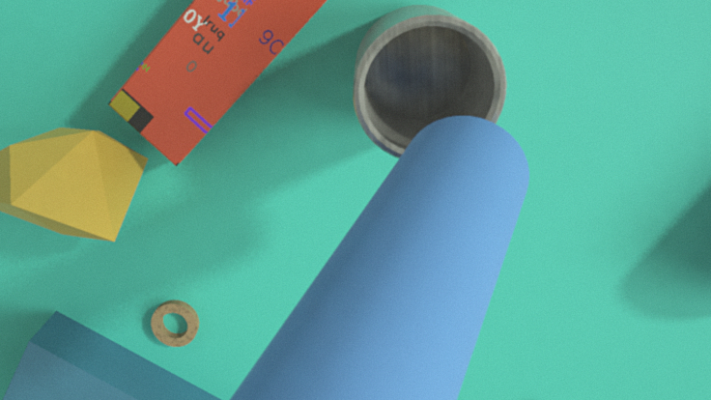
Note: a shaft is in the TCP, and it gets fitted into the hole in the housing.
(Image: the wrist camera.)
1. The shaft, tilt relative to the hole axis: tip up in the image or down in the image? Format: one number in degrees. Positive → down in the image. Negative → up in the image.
-10

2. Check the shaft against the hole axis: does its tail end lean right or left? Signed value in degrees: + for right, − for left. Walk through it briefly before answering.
Tip at (465, 170)
50 mm back along its center line: (416, 267)
If it were straight, that would be at (497, 235)
The difference has a component of 75.3 px left
At about 5.24 px/mm, that's 75.3 / 5.24 = 14.4 mm
Its tail end leans asin(14.4 / 50) = 17° that way, so its tip points right
Answer: -17

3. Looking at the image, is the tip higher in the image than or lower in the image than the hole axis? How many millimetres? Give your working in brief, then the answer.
Tip at (465, 170), hole at (428, 91)
Gap along the axis ≈ 5.7 mm
Pushed straight in, it lands at (462, 165)
Its miss has a component of 72.5 px down in the image
Scale that way ≈ 3.84 px/mm
Offset = 72.5 / 3.84 = 18.9 mm
Answer: lower, 18.9 mm
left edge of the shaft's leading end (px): (413, 162)
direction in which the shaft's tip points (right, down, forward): [0.45, -0.44, 0.77]
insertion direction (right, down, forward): [0.18, -0.31, 0.93]
